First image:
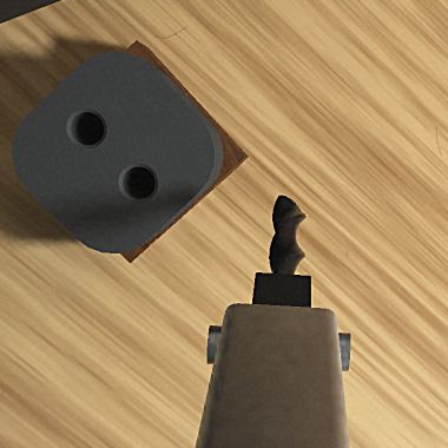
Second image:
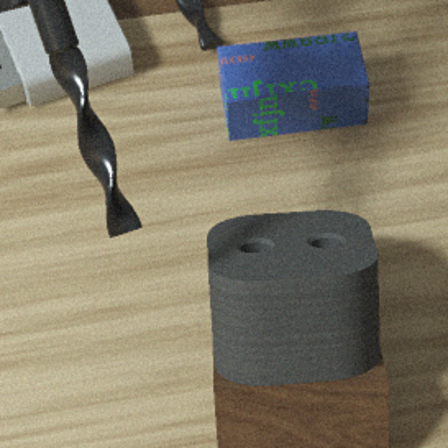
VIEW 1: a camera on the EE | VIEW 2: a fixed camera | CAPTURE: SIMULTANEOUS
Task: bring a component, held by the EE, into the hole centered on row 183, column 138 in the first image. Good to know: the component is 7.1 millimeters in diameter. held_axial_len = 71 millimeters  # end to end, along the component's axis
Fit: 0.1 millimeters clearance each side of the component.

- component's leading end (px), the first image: (289, 207)
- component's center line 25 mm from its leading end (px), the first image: (286, 261)
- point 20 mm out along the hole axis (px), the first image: (122, 186)
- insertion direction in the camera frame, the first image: [-0.07, -0.17, 0.98]
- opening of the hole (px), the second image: (254, 245)
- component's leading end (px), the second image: (126, 232)
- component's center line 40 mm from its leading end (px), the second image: (62, 47)
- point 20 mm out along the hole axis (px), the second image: (249, 162)
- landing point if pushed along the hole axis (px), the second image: (131, 293)
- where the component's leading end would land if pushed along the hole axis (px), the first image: (290, 203)
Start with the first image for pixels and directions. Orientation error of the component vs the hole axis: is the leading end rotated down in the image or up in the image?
up
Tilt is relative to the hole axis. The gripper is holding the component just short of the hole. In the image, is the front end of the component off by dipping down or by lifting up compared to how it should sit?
up
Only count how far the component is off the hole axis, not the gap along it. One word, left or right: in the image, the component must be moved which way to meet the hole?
left
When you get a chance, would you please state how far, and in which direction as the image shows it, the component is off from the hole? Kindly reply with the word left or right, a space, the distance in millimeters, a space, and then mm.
right 34 mm
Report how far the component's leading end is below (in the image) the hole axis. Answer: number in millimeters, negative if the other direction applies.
+5
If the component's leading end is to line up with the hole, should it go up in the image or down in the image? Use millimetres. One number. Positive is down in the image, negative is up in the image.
-5
